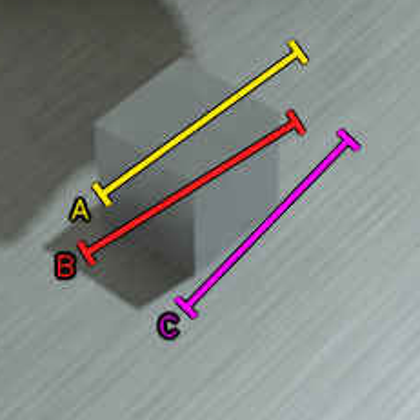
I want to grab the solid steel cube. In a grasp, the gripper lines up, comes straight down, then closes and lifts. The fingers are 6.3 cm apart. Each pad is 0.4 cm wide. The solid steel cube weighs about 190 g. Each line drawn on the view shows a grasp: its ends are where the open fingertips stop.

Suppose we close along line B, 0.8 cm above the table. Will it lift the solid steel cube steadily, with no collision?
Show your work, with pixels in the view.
Open fingertips: (86, 253) and (295, 122)
Way in: clear.
The fingers overlap it by 2.1 cm from their tips.
Width at the pads: 2.9 cm
Once gripped, the pads press on it about 5° from head-on.
Weight: about 190 g
Center of mass: (188, 165), 0.1 cm horizontally from the middle of where it's gripped
The pads can hold that.
Answer: Yes.
